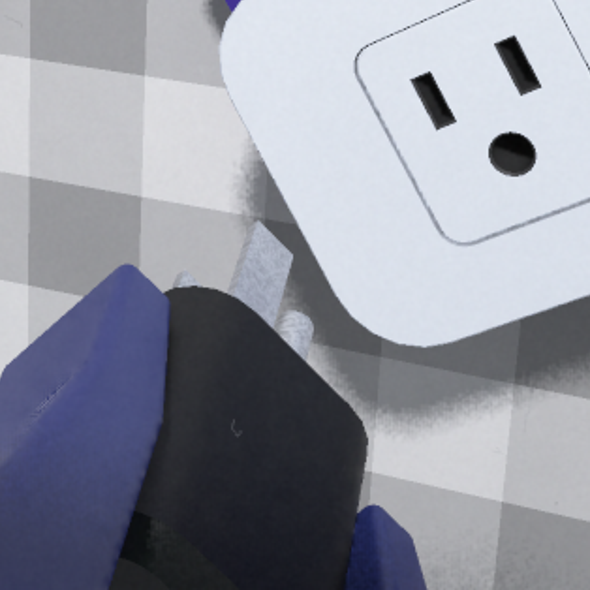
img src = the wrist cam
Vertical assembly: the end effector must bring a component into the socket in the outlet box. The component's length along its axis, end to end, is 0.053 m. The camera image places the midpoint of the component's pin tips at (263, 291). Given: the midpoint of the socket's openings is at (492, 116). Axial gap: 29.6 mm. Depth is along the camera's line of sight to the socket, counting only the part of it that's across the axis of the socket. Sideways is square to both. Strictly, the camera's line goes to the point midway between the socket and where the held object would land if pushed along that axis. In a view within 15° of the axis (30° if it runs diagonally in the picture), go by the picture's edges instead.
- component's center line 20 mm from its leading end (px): (228, 407)
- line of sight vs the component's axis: 40.3°
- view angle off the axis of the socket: 21.7°
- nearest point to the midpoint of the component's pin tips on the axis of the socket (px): (461, 205)
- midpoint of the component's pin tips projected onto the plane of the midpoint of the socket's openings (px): (320, 195)

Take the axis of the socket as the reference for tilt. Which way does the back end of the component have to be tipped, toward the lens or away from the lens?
Toward the lens

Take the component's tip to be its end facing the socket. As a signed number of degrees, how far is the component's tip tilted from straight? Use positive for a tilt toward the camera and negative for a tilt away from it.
+8.3°

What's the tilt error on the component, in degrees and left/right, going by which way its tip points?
8.4° left

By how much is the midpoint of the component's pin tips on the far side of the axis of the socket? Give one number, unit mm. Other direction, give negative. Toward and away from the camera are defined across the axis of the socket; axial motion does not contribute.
22

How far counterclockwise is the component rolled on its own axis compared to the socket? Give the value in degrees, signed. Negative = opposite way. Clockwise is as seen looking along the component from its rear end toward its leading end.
12.0

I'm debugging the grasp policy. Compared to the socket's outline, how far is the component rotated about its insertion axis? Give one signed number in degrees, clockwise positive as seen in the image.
-12.0°
